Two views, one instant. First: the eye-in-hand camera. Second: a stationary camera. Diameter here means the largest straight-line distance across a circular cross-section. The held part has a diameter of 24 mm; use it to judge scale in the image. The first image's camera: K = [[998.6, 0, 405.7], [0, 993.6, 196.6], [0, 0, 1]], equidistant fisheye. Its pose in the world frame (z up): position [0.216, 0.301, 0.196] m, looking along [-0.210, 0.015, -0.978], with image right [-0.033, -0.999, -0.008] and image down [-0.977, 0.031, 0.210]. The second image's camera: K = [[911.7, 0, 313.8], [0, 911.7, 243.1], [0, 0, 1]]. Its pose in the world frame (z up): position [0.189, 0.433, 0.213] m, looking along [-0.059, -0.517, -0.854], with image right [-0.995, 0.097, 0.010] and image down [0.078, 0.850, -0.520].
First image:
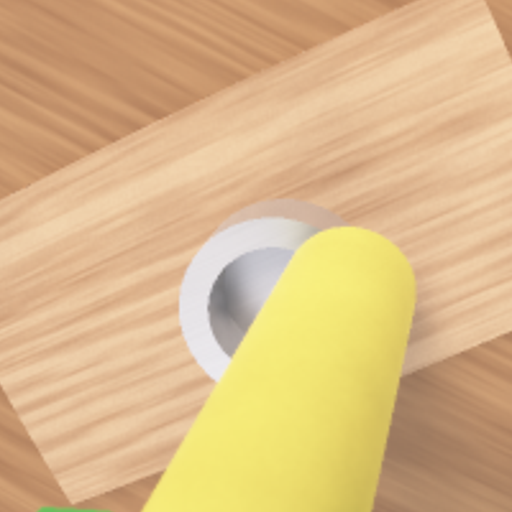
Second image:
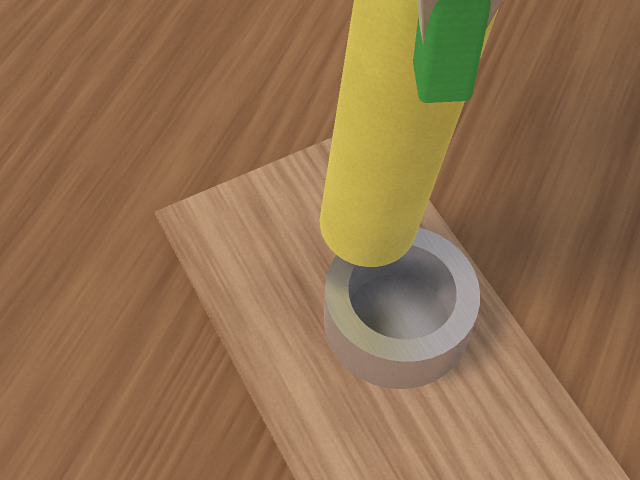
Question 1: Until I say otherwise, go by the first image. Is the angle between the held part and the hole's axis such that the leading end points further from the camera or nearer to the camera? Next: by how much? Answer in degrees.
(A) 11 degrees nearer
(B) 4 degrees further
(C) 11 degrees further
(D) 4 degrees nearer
D

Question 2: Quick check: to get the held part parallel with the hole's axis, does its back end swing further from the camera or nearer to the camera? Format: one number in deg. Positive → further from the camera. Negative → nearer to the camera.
-4

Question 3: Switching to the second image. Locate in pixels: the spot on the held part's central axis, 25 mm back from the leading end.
(382, 169)

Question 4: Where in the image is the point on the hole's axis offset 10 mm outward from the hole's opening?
(406, 270)

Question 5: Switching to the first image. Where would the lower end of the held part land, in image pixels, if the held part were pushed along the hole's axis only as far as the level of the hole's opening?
(352, 277)

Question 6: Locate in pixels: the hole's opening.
(275, 314)

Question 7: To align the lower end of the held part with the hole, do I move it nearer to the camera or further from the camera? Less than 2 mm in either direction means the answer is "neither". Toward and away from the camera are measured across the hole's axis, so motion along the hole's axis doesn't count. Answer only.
Further

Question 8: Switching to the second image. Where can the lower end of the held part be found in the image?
(368, 223)

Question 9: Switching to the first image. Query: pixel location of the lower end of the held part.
(350, 290)

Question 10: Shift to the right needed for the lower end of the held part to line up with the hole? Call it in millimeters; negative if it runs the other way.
-12

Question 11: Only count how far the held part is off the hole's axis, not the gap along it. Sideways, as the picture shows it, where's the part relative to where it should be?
Too far right

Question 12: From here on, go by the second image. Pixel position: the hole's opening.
(402, 290)

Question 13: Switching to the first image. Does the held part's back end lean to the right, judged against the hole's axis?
No

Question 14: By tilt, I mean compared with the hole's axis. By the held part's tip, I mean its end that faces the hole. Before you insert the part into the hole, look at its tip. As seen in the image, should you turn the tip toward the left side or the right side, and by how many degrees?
The left side, 3 degrees

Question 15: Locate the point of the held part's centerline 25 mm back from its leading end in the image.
(328, 345)

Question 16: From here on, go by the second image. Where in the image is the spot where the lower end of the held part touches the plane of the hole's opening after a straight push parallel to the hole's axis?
(366, 240)

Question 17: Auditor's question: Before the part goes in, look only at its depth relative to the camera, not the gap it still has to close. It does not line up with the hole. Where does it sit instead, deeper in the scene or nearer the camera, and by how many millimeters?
Deeper in the scene, 13 mm

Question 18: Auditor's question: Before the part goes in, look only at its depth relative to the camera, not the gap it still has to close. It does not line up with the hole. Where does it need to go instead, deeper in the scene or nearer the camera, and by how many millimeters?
Nearer the camera, 13 mm
